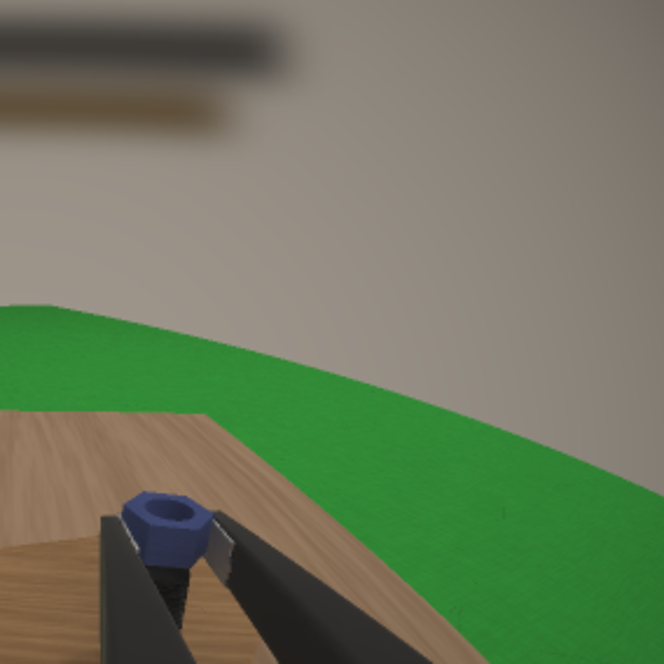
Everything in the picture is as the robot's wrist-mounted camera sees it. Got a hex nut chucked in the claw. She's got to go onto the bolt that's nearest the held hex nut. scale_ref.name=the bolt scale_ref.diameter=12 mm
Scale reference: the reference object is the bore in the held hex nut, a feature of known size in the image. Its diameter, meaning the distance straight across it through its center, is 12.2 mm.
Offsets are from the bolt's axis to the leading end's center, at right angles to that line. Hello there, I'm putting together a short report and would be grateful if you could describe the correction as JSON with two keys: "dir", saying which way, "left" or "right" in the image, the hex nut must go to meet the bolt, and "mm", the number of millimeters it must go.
{"dir": "right", "mm": 2.0}

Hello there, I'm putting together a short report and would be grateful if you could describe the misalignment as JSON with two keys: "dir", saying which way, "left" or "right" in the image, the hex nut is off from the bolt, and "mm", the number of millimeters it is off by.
{"dir": "left", "mm": 2.0}

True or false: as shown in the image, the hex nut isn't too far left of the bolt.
False

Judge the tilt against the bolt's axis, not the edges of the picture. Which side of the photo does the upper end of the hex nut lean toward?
The right.
